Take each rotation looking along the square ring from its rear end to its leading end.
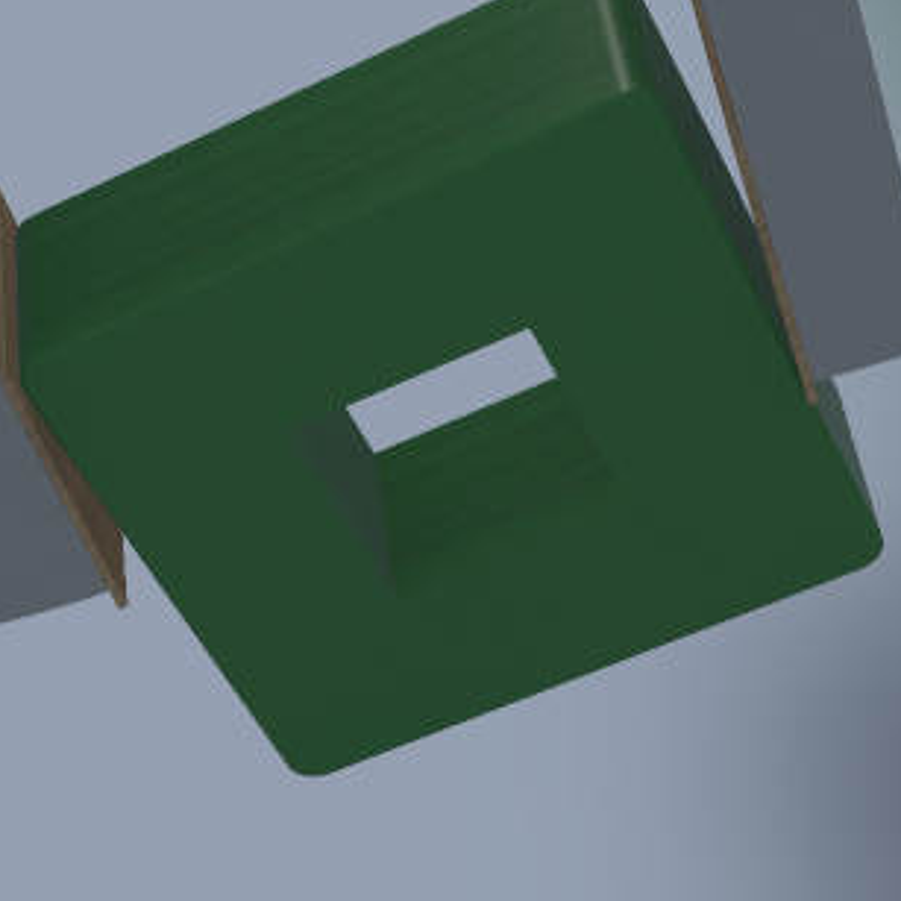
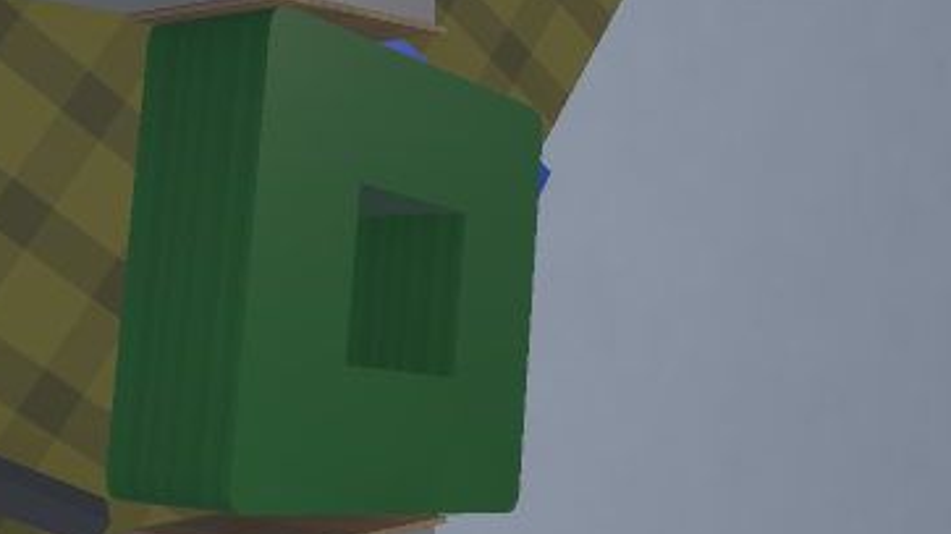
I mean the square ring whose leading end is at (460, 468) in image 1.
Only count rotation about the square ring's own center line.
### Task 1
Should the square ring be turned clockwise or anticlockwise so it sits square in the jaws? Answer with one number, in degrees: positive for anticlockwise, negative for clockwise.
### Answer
7.5
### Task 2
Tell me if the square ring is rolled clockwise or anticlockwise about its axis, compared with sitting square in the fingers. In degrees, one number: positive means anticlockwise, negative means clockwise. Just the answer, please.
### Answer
-7.5
